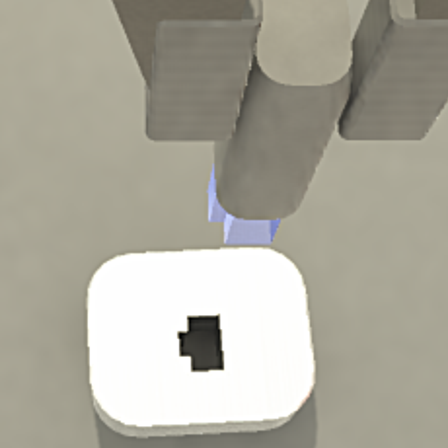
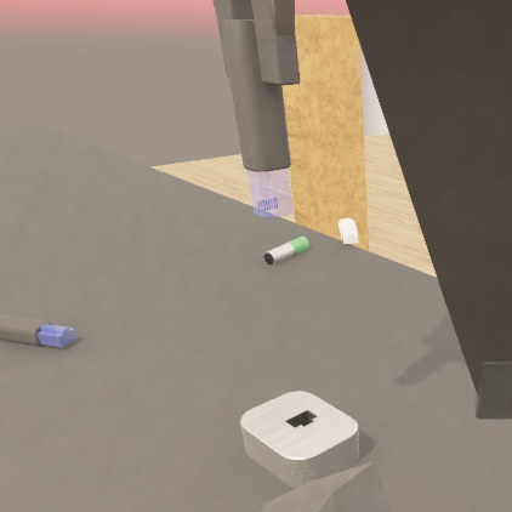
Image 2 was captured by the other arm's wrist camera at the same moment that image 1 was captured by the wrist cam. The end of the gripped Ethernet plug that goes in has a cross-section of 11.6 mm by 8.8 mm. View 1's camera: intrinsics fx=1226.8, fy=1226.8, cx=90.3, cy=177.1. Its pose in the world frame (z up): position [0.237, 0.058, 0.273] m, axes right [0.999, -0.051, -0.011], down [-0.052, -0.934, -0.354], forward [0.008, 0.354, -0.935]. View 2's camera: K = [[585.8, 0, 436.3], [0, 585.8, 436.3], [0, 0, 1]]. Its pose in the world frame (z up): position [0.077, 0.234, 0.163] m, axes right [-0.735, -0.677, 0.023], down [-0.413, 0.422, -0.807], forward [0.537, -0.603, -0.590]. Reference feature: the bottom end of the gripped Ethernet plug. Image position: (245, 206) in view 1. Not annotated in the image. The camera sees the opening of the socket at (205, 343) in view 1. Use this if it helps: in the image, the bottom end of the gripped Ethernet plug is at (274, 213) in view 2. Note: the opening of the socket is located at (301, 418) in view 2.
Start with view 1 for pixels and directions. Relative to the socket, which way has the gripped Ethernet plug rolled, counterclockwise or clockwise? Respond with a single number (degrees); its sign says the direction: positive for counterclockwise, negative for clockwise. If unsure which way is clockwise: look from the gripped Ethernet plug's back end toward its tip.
-3

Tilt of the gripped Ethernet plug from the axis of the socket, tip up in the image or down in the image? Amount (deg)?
0 deg

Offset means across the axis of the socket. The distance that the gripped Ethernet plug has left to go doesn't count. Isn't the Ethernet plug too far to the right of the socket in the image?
No

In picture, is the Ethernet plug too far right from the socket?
No

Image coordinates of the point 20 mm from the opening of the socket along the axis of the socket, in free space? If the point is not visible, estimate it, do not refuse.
(213, 319)

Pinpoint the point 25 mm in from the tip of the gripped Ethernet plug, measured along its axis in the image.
(267, 141)

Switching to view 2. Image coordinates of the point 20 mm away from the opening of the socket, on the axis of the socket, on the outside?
(295, 379)

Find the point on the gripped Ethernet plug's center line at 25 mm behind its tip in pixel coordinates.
(263, 133)

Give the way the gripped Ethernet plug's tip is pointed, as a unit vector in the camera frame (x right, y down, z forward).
[-0.02, 0.81, 0.59]

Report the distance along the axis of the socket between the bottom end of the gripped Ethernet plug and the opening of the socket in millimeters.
87.4 mm

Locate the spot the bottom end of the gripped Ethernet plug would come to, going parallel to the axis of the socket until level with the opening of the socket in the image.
(302, 419)

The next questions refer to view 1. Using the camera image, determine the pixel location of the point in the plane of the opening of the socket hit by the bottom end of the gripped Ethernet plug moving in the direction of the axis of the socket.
(201, 342)
